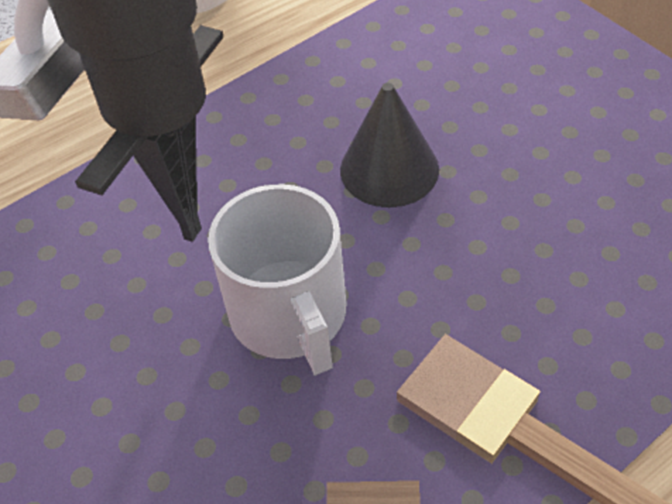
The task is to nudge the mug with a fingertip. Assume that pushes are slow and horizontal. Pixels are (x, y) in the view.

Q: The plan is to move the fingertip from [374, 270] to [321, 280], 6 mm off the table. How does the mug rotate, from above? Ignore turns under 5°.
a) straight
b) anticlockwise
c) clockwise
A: b
